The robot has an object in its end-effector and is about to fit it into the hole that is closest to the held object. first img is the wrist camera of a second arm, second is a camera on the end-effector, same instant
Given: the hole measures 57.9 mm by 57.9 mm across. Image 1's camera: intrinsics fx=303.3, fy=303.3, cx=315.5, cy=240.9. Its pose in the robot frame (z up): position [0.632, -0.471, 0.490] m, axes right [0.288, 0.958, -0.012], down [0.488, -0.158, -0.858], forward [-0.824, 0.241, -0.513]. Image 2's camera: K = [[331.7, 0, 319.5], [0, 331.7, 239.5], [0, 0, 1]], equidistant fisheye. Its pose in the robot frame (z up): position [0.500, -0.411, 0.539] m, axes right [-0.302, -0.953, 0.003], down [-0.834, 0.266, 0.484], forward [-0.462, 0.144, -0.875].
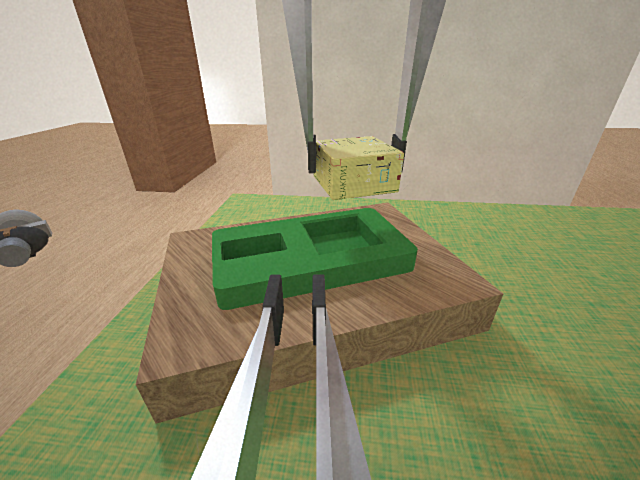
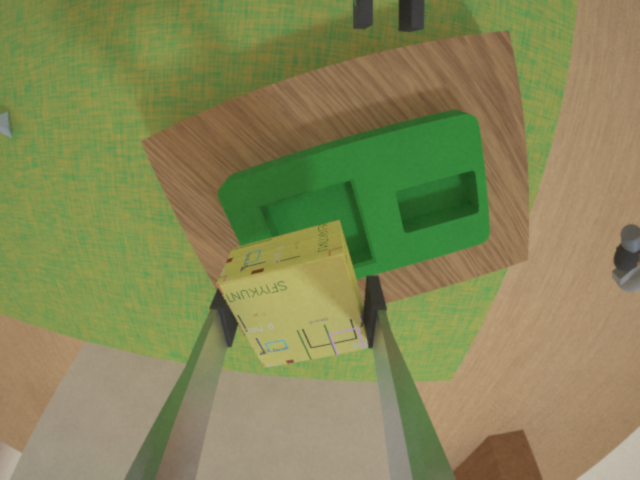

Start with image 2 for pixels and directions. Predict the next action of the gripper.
Move the object 9 mm to the right and 2 mm nearer to the camera. Then guide it straight in.

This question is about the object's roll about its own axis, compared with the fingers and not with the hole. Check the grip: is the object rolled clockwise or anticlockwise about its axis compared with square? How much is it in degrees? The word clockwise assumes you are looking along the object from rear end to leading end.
16° anticlockwise

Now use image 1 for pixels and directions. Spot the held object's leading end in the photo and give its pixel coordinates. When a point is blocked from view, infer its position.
[353, 184]

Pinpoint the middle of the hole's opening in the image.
[341, 231]

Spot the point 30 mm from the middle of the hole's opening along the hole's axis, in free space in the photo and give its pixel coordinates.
[342, 201]

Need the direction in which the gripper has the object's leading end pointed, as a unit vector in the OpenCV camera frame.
[0.01, 0.85, 0.53]

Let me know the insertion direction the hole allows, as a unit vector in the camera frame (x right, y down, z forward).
[0.01, 0.86, 0.51]

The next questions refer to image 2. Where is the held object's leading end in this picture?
[301, 279]

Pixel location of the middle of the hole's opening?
[318, 236]

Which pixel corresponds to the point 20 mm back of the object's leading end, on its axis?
[299, 303]

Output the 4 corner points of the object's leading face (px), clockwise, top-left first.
[234, 248], [338, 220], [362, 306], [272, 325]

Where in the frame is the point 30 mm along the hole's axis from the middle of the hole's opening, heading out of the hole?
[318, 261]

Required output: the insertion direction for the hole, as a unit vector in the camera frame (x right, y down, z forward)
[0.00, -0.48, 0.88]

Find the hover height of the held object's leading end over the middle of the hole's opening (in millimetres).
45

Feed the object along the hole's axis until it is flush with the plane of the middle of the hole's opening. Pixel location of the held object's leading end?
[304, 237]

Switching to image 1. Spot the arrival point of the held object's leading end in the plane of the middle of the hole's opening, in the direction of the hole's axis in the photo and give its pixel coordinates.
[350, 230]

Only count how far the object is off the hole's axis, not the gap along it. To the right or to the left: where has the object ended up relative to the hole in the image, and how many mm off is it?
To the right, 9 mm
